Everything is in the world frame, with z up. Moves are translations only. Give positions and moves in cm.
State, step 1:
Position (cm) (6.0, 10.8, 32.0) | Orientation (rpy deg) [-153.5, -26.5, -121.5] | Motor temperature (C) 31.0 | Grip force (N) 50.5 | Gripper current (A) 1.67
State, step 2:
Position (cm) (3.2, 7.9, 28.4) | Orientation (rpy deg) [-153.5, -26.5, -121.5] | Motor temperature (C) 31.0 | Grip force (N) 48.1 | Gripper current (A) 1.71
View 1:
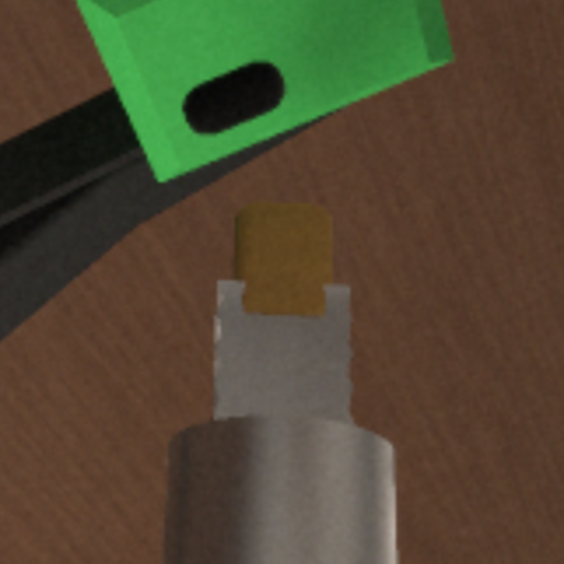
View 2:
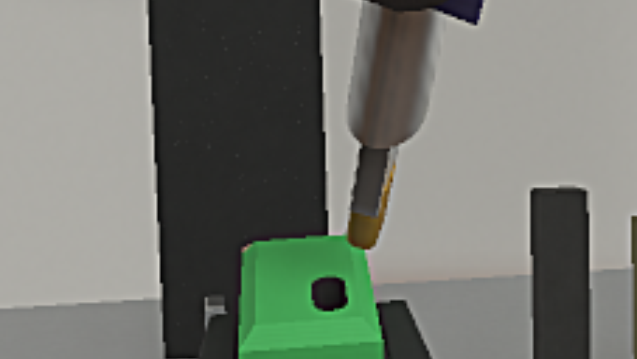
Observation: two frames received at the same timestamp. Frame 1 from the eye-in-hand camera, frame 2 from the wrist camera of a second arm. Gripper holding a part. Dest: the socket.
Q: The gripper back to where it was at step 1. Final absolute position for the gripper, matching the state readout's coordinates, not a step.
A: (6.0, 10.8, 32.0)
